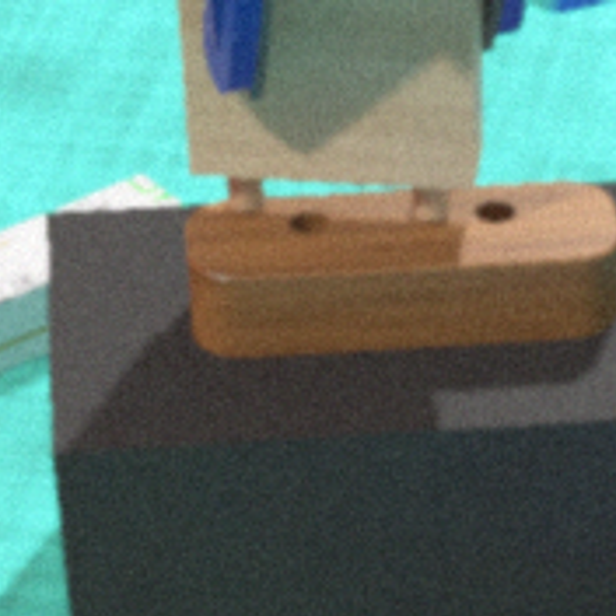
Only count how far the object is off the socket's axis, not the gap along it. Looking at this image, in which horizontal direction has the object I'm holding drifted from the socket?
To the left.
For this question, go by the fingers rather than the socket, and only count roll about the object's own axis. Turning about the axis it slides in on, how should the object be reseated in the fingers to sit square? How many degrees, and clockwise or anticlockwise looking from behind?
29 degrees anticlockwise
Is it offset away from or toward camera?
Away
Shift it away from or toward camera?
Toward
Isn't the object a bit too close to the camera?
No
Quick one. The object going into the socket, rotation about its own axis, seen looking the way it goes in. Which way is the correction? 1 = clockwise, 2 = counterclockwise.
2
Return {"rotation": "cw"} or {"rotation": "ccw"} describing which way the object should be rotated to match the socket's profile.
{"rotation": "ccw"}
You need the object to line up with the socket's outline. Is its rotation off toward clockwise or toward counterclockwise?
It's off toward clockwise.
